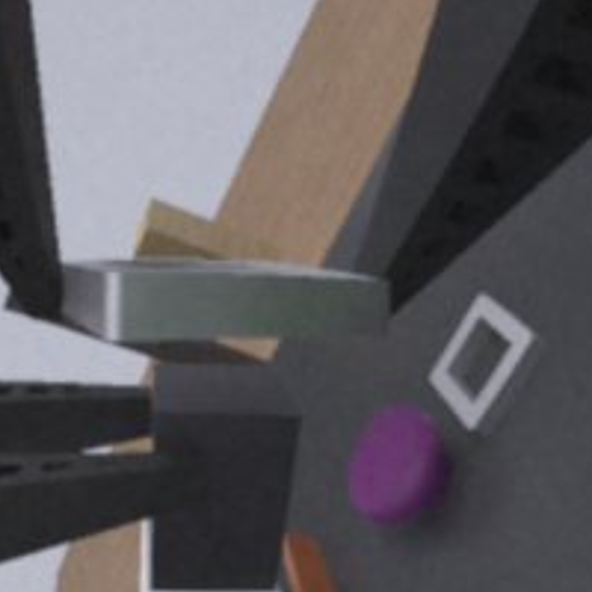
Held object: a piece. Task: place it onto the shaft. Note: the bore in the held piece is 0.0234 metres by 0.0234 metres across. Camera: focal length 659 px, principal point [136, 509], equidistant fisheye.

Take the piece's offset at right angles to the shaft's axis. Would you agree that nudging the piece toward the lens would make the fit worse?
Yes

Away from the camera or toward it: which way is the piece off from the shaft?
toward

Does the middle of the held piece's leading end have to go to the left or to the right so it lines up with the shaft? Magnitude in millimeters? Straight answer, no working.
right, 3.0 mm

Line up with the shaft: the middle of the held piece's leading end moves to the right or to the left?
right

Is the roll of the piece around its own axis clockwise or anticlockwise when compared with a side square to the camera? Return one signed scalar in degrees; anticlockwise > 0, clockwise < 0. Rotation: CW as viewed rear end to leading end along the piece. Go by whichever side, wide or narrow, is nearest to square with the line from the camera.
22

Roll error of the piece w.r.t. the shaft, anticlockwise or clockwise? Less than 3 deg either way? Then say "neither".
anticlockwise

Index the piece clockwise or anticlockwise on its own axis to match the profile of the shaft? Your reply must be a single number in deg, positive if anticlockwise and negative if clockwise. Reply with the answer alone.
-17

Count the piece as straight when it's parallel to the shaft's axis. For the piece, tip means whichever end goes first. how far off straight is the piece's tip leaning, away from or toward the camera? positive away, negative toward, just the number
-8°

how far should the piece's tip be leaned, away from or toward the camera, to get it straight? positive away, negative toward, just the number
+8°

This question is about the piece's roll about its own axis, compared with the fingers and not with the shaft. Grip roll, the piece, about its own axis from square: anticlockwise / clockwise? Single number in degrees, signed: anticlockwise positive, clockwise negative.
17
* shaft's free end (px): [221, 386]
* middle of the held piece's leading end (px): [205, 318]
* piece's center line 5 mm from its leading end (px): [206, 282]
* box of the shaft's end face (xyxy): [152, 362, 301, 415]
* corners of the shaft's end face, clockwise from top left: [152, 362], [275, 366], [301, 415], [154, 411]
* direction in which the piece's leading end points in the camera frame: [-0.01, 0.91, 0.40]
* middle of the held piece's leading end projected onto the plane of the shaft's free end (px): [200, 411]
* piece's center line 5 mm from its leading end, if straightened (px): [206, 282]
